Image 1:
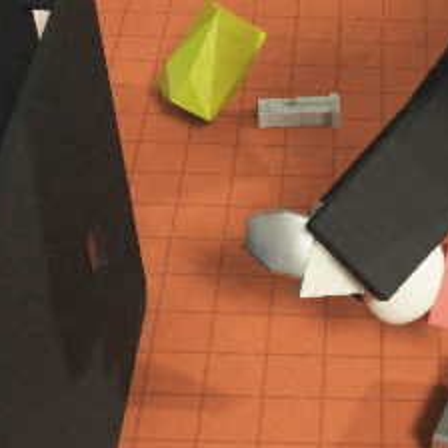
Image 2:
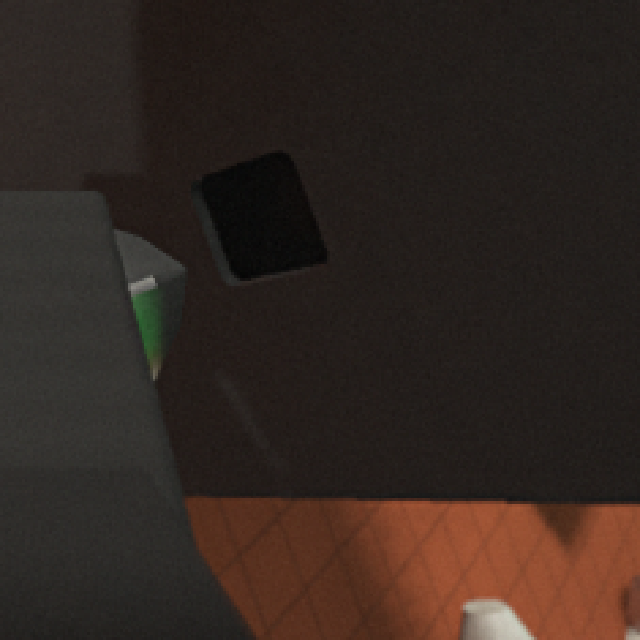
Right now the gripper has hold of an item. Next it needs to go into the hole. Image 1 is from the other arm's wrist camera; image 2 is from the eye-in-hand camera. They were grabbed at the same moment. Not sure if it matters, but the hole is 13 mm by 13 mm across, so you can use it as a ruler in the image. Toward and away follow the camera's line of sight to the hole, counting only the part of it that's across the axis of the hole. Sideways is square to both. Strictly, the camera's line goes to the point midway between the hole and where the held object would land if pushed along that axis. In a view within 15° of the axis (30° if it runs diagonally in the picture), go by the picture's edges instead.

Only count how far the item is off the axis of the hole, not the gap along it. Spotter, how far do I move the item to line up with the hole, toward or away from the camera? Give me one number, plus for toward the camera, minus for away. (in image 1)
-4.8 mm
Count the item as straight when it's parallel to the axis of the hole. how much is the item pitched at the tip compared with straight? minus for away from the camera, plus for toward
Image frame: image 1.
+10°
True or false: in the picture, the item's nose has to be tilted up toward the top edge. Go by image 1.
False
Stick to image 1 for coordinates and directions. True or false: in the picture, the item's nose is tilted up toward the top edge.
True
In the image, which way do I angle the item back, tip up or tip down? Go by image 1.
Tip down
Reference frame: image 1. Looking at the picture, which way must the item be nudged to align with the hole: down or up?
Down
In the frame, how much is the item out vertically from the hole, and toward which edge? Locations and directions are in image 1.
5.8 mm, toward the top edge
